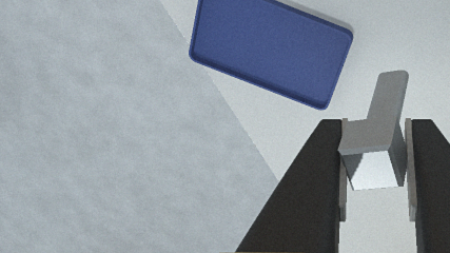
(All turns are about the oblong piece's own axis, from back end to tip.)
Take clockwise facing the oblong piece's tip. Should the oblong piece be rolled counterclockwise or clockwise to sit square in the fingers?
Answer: Counterclockwise
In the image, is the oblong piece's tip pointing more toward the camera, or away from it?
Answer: Away
